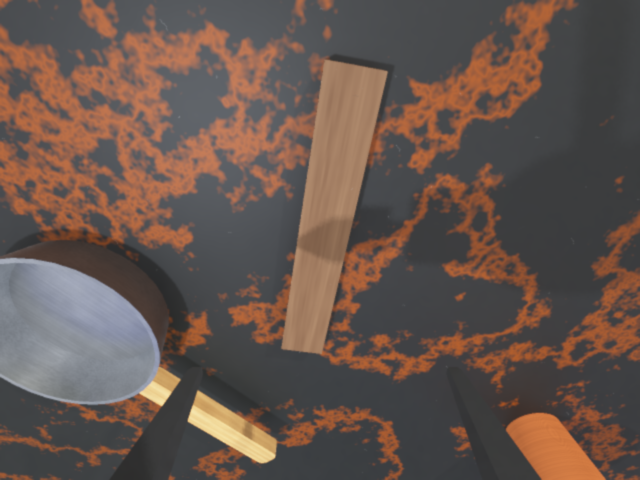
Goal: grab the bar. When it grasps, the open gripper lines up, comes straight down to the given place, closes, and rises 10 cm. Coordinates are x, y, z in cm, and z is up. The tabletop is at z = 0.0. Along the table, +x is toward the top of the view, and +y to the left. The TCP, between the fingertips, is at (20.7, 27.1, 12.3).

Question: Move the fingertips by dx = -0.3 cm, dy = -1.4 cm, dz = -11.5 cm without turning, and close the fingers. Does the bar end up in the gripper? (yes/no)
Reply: yes

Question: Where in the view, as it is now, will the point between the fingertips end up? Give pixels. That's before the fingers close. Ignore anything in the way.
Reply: (343, 241)
